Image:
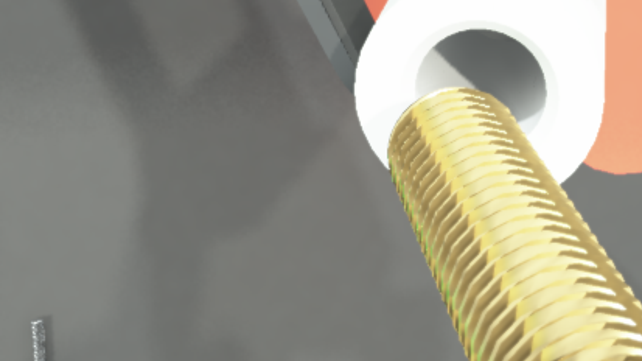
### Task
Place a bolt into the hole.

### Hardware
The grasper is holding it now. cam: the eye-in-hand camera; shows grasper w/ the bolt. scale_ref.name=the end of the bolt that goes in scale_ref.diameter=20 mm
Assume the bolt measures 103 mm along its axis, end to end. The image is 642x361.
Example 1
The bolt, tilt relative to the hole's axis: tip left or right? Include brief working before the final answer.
Tip at [452, 147]
50 mm back along its center line: [543, 315]
If it were straight, that would be at [403, 316]
The difference has a component of 135.6 px right
At about 8.88 px/mm, that's 135.6 / 8.88 = 15.3 mm
Its back end leans asin(15.3 / 50) = 18° that way, so its tip points left
=> left
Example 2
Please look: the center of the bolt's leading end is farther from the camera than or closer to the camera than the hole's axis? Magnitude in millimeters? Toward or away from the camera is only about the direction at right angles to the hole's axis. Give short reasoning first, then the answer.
Tip at [452, 147], hole at [479, 96]
Gap along the axis ≈ 14.3 mm
Pushed straight in, it lands at [462, 112]
Its miss has a component of 20.6 px farther from the camera
Scale that way ≈ 6.02 px/mm
Offset = 20.6 / 6.02 = 3.4 mm
=> farther, 3.4 mm
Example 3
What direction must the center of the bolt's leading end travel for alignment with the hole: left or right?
right
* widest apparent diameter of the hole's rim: 134 px
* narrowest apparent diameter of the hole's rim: 124 px
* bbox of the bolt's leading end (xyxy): [390, 89, 512, 204]
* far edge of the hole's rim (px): [463, 155]
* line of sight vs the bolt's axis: 26°
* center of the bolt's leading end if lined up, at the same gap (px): [470, 129]
